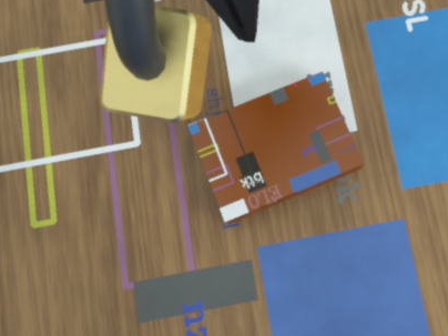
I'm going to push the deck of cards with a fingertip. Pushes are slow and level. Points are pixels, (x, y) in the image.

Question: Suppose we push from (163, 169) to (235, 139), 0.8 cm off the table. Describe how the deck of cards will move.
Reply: It slides, and turns clockwise by about 10° (seen from above).
